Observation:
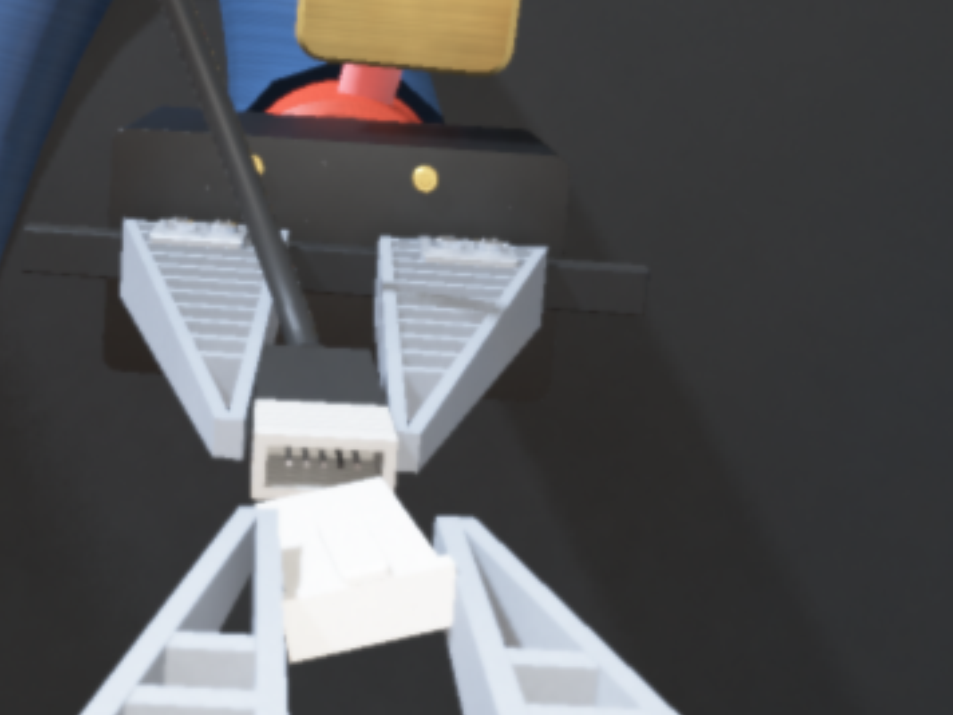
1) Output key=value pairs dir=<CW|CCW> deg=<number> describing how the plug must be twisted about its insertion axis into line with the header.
dir=CW deg=14

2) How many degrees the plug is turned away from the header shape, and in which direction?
14° counterclockwise

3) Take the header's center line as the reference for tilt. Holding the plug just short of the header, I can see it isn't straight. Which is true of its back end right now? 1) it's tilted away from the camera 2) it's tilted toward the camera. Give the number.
2

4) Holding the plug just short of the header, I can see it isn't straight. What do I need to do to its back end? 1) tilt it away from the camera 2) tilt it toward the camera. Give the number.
1

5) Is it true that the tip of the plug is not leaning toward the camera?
Yes

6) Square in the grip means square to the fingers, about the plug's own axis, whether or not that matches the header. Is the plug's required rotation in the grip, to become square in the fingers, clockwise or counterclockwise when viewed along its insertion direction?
Clockwise

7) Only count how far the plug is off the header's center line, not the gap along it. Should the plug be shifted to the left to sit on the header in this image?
No

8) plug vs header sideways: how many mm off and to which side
1 mm, left

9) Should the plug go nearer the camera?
No

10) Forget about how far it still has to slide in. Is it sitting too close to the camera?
Yes

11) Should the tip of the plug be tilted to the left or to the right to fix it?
The tip should be tilted to the right.
